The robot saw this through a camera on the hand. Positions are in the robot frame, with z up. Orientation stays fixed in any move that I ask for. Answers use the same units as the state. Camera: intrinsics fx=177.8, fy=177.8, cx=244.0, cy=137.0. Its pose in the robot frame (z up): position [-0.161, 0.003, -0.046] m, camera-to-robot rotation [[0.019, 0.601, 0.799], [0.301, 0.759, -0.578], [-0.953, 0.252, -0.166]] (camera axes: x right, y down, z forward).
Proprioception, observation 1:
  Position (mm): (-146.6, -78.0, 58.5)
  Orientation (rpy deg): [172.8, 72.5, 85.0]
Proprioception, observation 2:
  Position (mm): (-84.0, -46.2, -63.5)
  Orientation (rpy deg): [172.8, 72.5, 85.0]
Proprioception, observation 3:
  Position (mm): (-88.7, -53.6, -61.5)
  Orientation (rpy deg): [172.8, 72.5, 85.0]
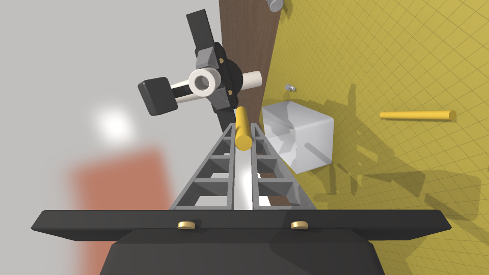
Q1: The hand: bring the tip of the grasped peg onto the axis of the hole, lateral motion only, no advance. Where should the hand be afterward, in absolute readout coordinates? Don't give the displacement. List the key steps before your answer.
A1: Now at (-88.7, -53.6, -61.5)
Move by (-18.1, -17.6, 23.5)
x: -88.7 - 18.1 = -106.8
y: -53.6 - 17.6 = -71.2
z: -61.5 + 23.5 = -38.0
=> (-106.8, -71.2, -38.0)

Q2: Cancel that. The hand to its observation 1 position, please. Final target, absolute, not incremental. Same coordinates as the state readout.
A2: (-146.6, -78.0, 58.5)
